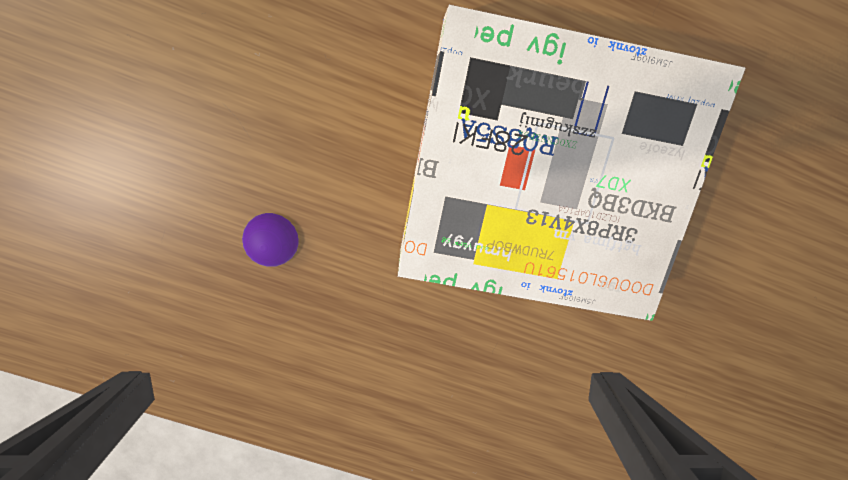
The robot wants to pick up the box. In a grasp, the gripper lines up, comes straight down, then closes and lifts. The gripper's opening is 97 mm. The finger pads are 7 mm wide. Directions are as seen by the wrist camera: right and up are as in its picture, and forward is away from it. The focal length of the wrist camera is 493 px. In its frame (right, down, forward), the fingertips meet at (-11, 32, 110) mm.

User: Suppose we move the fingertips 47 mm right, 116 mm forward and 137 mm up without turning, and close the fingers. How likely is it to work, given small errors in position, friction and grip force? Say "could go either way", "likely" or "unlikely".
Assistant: unlikely

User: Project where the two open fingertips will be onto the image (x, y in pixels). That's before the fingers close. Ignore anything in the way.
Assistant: (394, 11) and (605, 13)

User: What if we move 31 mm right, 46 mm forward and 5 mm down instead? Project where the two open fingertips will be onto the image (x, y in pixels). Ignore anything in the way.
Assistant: (331, 358) and (637, 358)

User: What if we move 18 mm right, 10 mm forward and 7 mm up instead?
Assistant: (252, 342) and (649, 343)
